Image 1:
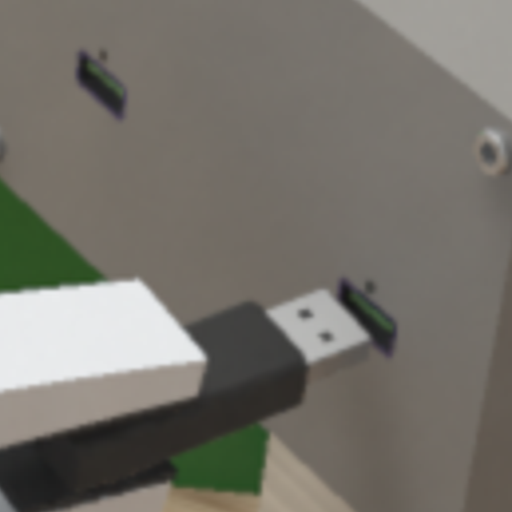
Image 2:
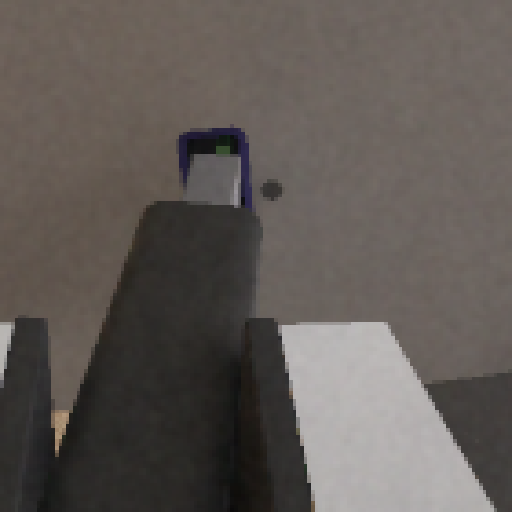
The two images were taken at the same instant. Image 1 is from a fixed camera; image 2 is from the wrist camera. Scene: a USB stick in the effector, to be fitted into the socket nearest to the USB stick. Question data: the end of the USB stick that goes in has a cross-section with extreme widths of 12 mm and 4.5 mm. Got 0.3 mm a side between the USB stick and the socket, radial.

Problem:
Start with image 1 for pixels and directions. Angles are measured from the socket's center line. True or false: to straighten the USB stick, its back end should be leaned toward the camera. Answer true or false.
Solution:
true
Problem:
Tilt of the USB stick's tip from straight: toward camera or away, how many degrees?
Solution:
Toward, 4°
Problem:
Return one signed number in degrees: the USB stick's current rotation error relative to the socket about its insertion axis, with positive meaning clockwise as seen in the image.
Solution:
7
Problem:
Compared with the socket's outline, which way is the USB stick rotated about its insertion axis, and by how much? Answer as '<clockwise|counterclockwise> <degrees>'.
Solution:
clockwise 7
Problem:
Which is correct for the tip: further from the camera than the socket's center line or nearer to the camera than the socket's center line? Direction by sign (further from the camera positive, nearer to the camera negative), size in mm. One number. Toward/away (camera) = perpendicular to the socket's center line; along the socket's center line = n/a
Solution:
0.3
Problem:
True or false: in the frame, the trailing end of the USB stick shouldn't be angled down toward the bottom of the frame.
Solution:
True
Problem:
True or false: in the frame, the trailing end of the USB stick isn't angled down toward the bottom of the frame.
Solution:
False
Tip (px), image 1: (346, 323)
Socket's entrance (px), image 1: (365, 317)
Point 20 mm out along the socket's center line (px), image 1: (251, 351)
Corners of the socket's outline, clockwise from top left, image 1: (342, 280), (394, 325), (389, 354), (338, 309)
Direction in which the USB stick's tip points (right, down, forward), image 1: [0.87, -0.32, 0.36]
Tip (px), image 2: (215, 209)
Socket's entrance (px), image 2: (217, 194)
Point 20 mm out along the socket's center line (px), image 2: (219, 313)
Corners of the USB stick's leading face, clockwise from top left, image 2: (193, 151), (241, 155), (236, 264), (190, 260)
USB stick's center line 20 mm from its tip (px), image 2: (187, 337)
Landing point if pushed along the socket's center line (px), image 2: (215, 193)
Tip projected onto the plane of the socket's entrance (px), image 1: (365, 318)
